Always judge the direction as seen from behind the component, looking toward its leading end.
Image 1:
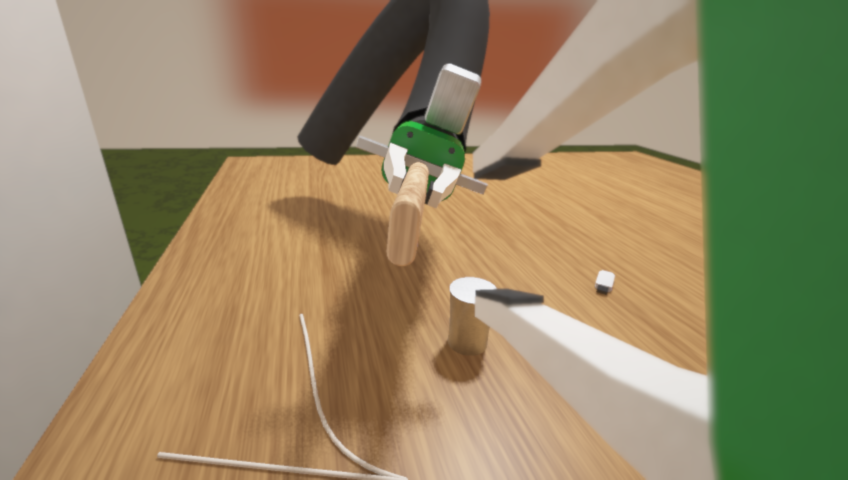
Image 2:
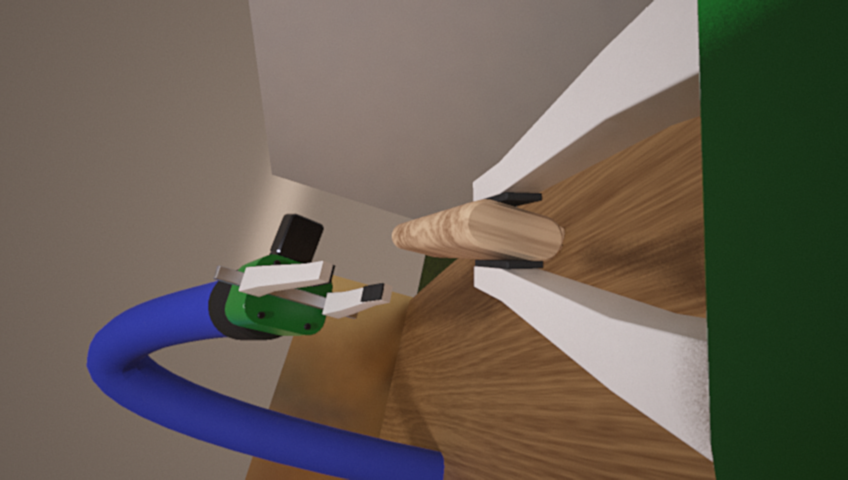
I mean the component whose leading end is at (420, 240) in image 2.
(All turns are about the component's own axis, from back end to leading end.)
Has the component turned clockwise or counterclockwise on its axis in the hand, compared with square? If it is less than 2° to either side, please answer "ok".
clockwise
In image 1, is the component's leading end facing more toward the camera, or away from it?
toward
